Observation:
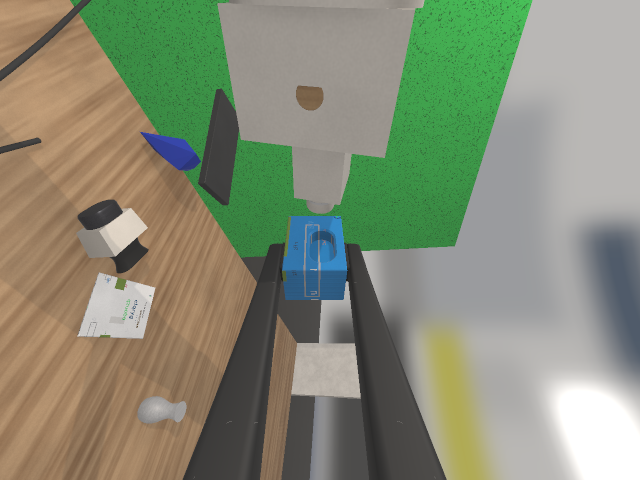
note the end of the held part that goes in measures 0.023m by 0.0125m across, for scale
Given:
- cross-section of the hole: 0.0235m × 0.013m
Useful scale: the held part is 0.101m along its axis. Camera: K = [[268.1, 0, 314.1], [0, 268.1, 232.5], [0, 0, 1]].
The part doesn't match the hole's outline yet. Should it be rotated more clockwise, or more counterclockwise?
It should be rotated more counterclockwise.
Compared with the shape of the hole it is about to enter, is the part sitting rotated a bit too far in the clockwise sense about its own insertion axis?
Yes
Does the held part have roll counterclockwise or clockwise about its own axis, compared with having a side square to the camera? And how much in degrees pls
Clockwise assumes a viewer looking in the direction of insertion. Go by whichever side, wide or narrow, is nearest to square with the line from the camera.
Clockwise, 11°
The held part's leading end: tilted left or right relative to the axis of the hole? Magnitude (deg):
Left, 1°
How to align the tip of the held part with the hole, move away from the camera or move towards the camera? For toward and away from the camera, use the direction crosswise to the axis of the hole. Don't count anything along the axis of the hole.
Towards
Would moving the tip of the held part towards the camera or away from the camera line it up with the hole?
Towards
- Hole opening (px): (321, 244)
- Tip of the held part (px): (322, 199)
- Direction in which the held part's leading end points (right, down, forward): [-0.02, 0.74, 0.67]
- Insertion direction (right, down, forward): [0.00, 0.74, 0.67]
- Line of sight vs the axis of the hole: 46°
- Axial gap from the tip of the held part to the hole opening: 25.0 mm
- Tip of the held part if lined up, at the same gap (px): (322, 205)
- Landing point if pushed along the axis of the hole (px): (321, 238)
